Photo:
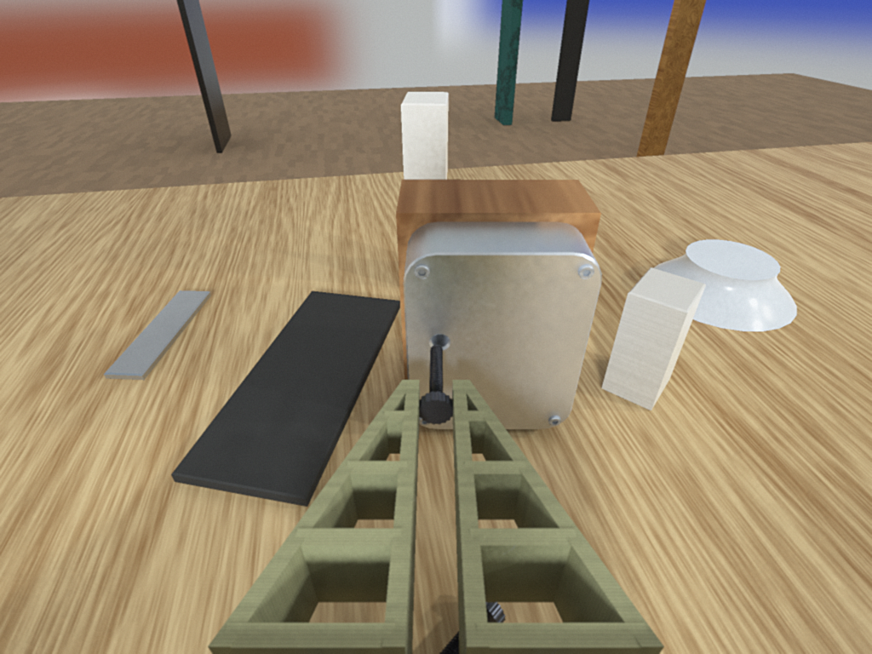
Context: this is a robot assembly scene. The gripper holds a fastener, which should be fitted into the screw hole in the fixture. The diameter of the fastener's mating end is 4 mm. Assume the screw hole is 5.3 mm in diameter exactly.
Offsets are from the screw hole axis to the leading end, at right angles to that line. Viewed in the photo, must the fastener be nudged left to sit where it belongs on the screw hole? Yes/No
No
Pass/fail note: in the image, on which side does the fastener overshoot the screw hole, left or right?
Left
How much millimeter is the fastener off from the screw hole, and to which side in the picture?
1.1 mm to the left
